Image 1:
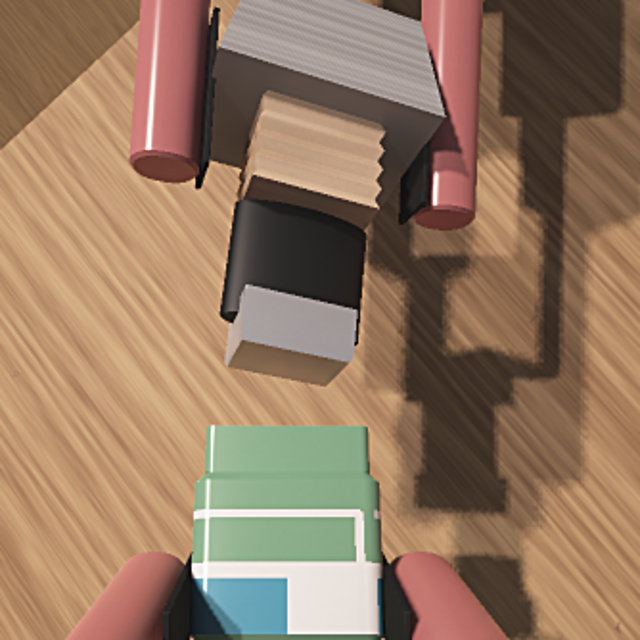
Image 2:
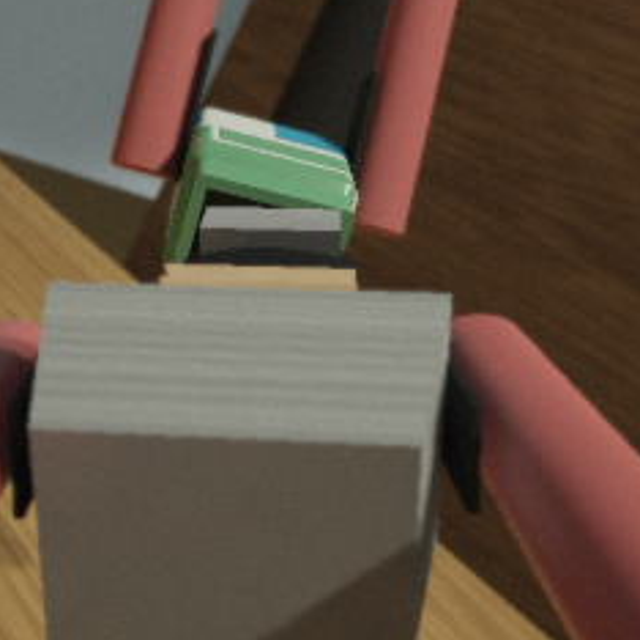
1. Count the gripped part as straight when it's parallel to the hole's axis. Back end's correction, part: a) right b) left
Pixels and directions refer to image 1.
b
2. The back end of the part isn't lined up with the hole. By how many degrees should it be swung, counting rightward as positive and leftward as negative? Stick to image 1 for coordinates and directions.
-5.8°
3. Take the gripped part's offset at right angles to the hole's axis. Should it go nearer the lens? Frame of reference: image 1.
No
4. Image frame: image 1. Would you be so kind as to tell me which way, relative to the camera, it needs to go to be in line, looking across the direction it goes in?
Away from the camera
